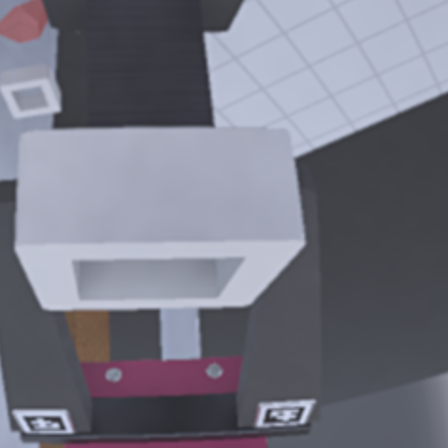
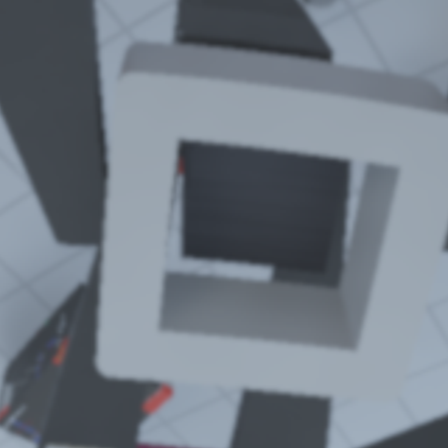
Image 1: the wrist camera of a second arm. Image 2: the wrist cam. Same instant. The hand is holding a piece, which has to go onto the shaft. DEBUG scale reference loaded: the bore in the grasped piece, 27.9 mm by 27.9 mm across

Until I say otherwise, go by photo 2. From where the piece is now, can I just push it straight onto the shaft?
Yes. It's lined up and straight, so push it straight on.

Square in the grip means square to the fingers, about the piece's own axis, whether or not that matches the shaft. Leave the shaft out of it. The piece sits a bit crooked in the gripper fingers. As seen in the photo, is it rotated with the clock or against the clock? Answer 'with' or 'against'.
with

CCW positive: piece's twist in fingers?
-6°
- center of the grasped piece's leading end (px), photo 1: [149, 183]
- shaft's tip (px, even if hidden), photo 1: [149, 181]
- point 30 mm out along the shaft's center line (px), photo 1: [156, 340]
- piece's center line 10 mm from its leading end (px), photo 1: [152, 233]
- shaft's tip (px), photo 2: [263, 199]
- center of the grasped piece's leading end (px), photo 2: [264, 196]
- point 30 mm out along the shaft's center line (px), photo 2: [281, 290]
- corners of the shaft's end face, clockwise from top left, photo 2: [196, 120], [352, 139], [324, 274], [180, 258]
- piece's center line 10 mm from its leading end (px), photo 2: [269, 223]
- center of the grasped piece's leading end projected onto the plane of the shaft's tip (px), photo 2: [264, 196]
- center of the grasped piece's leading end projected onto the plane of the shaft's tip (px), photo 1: [149, 182]

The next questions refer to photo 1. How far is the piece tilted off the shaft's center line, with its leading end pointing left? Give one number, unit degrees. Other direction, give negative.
0
